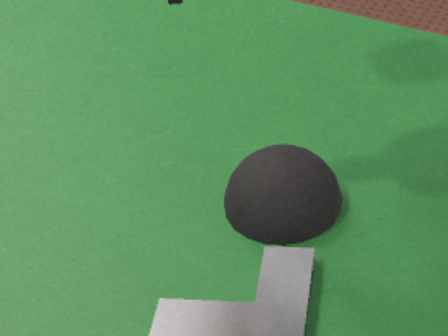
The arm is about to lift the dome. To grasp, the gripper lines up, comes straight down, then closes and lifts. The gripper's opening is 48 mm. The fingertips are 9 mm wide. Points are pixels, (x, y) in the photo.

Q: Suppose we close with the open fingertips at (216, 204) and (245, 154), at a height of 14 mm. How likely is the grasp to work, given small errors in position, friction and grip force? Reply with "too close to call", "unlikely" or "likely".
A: unlikely
